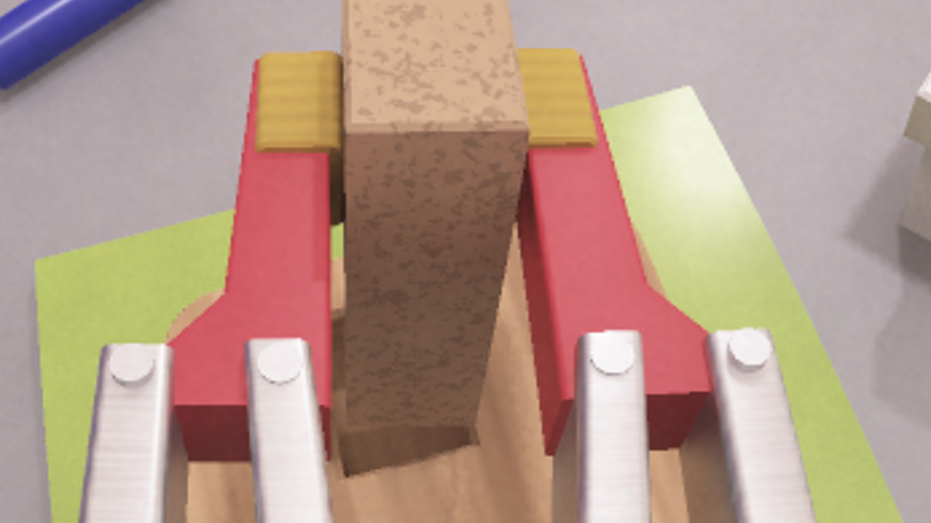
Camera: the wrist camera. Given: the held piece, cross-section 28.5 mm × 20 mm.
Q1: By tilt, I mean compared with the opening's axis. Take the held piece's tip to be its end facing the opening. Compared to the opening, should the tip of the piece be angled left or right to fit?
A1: Right.
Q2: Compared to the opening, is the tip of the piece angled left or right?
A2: Left.
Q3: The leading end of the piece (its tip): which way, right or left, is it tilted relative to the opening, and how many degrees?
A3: Left, 9°
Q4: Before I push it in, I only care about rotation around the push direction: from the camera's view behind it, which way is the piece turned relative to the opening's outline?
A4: Clockwise
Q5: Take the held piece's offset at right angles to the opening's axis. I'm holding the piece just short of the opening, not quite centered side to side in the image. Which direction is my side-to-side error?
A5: Rightward.
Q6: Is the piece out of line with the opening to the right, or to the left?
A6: right
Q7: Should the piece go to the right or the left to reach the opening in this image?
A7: The left
